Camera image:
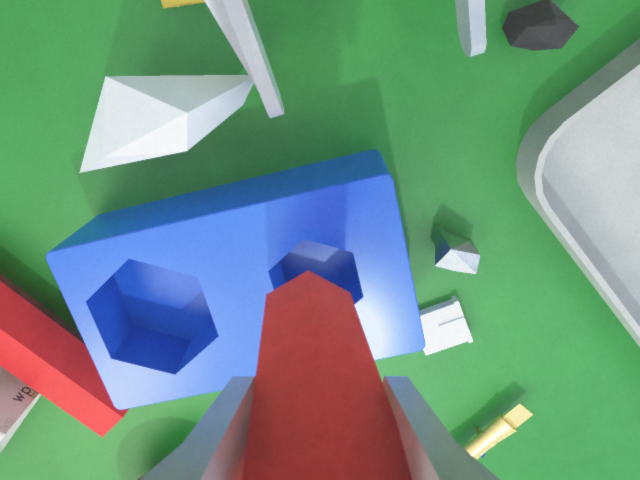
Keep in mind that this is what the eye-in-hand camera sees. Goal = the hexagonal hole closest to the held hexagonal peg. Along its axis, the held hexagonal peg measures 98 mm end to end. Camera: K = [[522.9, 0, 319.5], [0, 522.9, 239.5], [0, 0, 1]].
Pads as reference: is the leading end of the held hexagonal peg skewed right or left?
Left
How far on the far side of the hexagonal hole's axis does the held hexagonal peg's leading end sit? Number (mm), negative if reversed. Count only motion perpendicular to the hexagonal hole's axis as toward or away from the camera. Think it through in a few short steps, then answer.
Leading end at [308, 316], hexagonal hole at [316, 284]
Gap along the axis ≈ 21.6 mm
Pushed straight in, it lands at [310, 286]
Its miss has a component of 2.7 px away from the camera
Scale that way ≈ 2.55 px/mm
Offset = 2.7 / 2.55 = 1.1 mm
Final answer: 1.1
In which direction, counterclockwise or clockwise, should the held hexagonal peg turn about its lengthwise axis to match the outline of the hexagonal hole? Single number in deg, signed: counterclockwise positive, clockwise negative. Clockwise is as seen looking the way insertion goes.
14
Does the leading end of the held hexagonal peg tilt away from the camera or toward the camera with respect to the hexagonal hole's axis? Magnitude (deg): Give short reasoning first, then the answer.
Leading end at [308, 316]
50 mm back along its center line: [316, 397]
If it were straight, that would be at [300, 424]
The difference has a component of 26.0 px toward the camera
At about 3.64 px/mm, that's 26.0 / 3.64 = 7.1 mm
Its rear end leans asin(7.1 / 50) = 8° that way, so its leading end points away from the camera
Final answer: Away, 8 degrees
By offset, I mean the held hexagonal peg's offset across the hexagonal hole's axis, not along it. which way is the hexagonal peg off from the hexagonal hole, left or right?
left
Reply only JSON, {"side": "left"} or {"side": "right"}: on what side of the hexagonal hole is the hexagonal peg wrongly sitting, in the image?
{"side": "left"}
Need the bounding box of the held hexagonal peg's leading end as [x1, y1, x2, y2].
[266, 273, 350, 358]
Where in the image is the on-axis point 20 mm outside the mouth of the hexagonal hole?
[314, 311]
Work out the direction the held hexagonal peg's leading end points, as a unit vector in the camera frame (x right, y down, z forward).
[-0.06, -0.22, 0.97]
